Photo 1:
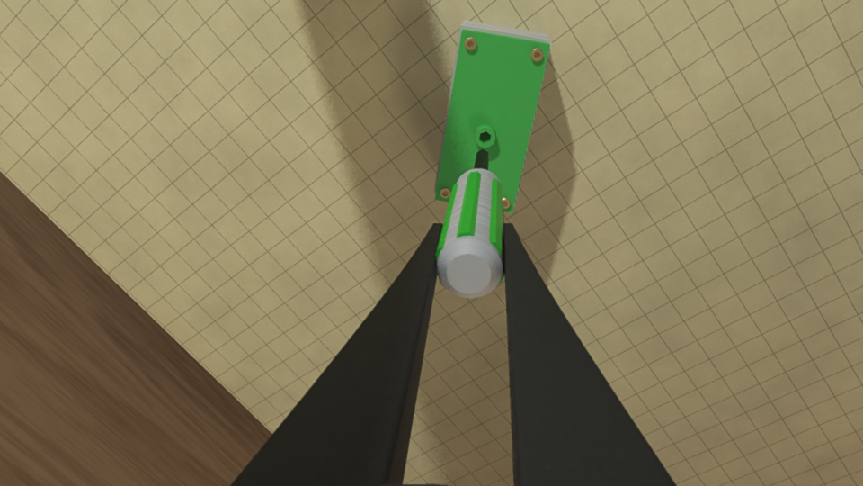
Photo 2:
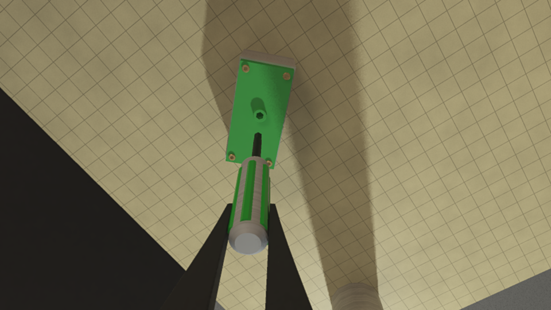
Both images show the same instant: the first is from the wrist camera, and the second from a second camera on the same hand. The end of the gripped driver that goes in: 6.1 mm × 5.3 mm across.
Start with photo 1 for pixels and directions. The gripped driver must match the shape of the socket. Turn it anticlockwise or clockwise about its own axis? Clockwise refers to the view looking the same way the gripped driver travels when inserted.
clockwise
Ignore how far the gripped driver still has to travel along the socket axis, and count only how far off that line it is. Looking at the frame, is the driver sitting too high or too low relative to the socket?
Too high
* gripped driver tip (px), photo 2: (258, 135)
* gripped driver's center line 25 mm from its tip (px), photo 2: (256, 149)
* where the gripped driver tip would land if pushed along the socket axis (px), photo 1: (484, 133)
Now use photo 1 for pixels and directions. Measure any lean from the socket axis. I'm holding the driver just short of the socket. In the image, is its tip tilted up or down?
Down
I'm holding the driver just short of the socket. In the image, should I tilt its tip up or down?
Up
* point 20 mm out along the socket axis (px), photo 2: (258, 123)
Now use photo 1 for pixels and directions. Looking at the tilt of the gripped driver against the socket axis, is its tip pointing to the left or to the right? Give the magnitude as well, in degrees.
0.7° right
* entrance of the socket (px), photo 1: (485, 137)
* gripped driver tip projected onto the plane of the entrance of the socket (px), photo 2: (260, 118)
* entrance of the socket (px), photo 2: (259, 115)
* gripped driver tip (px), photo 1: (482, 155)
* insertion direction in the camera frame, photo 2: [0.00, -0.40, 0.91]
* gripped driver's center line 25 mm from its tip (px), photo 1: (480, 170)
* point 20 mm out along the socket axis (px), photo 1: (484, 147)
